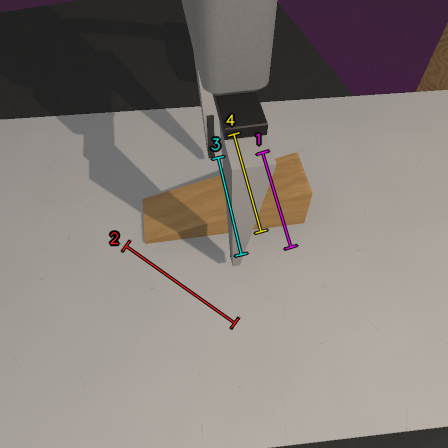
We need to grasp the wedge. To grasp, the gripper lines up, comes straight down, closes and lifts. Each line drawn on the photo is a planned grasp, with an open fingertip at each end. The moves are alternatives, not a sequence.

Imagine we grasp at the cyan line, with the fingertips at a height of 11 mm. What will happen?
It's held firmly, and lifts cleanly.

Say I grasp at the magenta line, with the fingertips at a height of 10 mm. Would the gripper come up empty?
No
